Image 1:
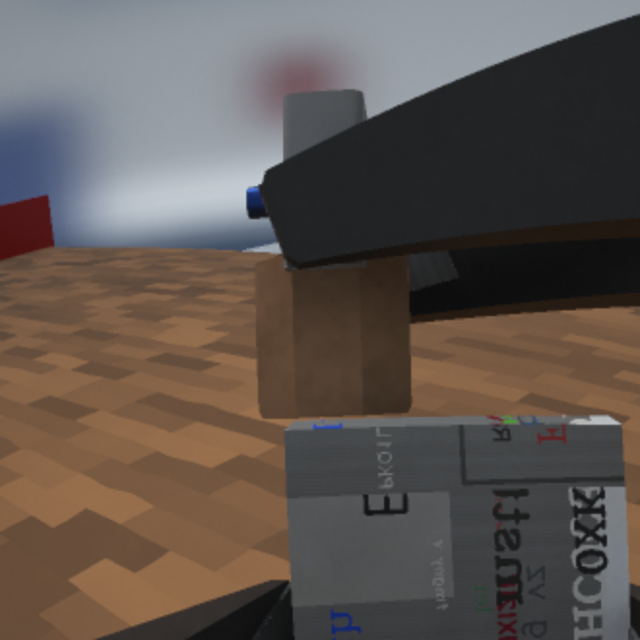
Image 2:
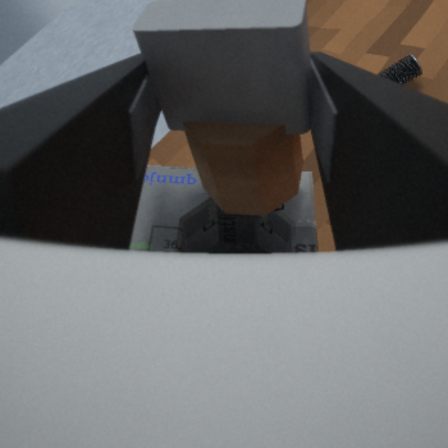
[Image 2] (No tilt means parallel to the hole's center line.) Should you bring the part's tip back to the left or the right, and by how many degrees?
The left, 10°
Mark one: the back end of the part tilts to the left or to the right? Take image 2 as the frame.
left
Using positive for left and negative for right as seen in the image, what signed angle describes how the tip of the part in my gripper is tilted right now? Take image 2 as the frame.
-10°
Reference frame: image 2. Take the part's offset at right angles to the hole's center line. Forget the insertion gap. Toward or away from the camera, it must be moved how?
Toward the camera
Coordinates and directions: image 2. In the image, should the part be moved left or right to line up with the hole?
Left
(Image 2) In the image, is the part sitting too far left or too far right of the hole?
Right
